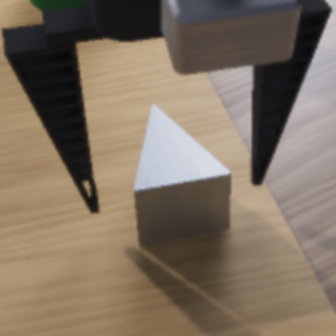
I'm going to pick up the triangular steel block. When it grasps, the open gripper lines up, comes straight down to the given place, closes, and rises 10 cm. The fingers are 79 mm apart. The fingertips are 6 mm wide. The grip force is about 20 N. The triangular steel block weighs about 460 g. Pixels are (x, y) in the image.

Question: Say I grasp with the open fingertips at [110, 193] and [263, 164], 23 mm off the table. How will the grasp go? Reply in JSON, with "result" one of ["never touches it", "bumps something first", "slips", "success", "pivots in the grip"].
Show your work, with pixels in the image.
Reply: Way in: clear.
The fingers overlap it by 13 mm from their tips.
Width at the pads: 37 mm
Once gripped, the pads press on it about 20° from head-on.
Weight: about 460 g
Center of mass: [173, 181], 6 mm horizontally from the middle of where it's gripped
The pads can hold that.
Answer: {"result": "success"}
